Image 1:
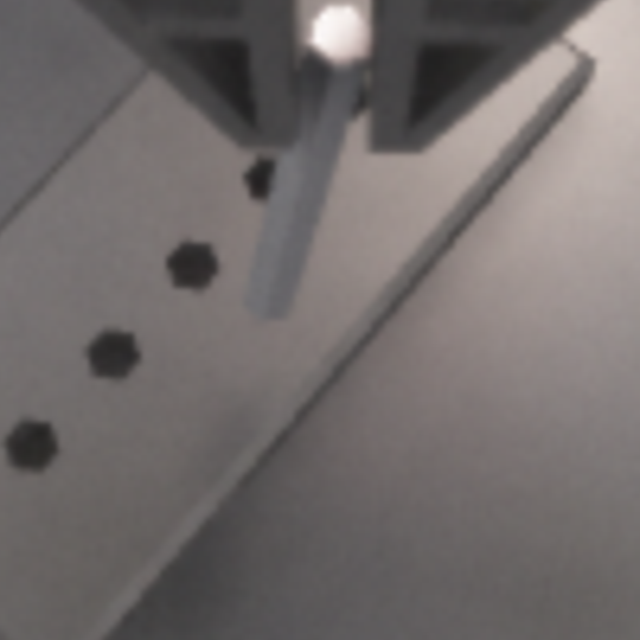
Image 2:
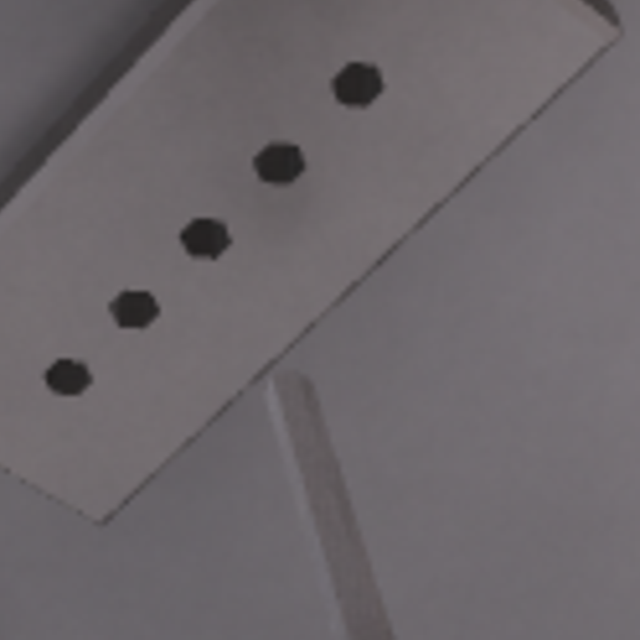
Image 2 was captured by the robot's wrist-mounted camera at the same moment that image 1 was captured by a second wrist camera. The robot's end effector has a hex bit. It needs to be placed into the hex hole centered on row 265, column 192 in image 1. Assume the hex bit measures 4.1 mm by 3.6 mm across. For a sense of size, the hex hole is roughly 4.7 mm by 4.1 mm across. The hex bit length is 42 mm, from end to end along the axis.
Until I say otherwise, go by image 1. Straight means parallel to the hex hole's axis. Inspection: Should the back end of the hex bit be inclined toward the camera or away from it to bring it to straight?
The back end should be inclined 2° toward the camera.

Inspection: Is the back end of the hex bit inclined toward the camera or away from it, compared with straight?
The back end is inclined 2° away from the camera.

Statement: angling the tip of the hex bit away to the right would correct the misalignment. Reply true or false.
true

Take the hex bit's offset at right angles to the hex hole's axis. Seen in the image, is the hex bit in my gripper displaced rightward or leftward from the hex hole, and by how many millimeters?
Rightward, 6 mm

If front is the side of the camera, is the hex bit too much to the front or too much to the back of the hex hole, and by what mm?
Too much to the front, 8 mm.

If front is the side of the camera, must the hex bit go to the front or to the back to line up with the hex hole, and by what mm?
To the back, 8 mm.
